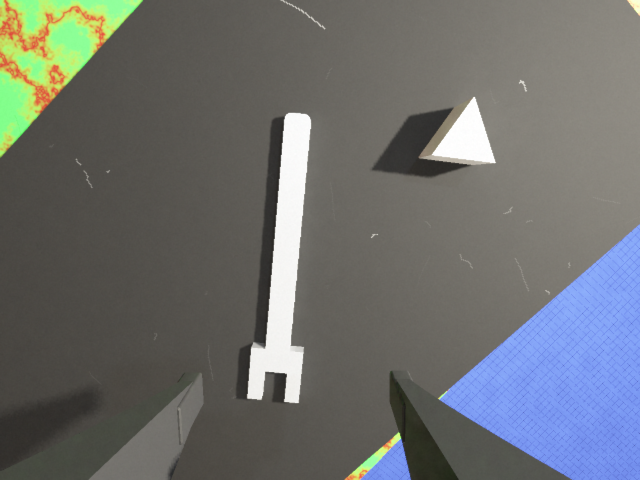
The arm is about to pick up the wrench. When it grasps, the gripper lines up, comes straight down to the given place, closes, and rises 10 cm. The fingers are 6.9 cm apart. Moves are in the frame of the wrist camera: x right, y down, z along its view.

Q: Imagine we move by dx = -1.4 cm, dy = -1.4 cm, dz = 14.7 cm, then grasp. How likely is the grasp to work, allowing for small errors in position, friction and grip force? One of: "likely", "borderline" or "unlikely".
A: likely

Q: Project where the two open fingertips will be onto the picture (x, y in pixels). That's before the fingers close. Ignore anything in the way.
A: [240, 296] and [336, 295]

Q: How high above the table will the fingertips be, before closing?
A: 0.7 cm
